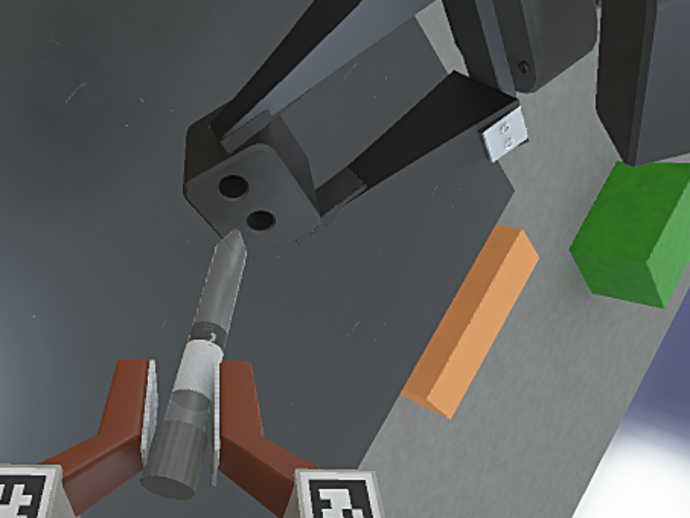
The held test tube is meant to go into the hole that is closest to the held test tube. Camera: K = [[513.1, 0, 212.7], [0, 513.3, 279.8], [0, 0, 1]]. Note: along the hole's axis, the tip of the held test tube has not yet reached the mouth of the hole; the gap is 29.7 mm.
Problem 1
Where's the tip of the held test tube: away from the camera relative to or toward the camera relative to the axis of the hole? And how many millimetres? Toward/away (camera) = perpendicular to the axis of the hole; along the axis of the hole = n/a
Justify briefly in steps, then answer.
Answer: Tip at (236, 232), hole at (232, 188)
Gap along the axis ≈ 29.7 mm
Pushed straight in, it lands at (234, 179)
Its miss has a component of 8.9 px toward the camera
Scale that way ≈ 2.08 px/mm
Offset = 8.9 / 2.08 = 4.3 mm
=> 4.3 mm toward
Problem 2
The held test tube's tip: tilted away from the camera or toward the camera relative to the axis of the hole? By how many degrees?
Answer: 2 degrees away
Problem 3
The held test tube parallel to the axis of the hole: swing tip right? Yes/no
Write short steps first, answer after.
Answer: Tip at (236, 232)
50 mm back along its center line: (204, 349)
If it were straight, that would be at (241, 354)
The difference has a component of 36.4 px left
At about 3.56 px/mm, that's 36.4 / 3.56 = 10.2 mm
Its rear end leans asin(10.2 / 50) = 12° that way, so its tip points right
=> no
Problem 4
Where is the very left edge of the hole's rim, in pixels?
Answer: (218, 189)
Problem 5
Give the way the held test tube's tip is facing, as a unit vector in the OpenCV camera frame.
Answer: [0.21, -0.72, 0.66]
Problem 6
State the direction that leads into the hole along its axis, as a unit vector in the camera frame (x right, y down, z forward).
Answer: [0.00, -0.75, 0.67]
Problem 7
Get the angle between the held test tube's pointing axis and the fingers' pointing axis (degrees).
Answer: 12
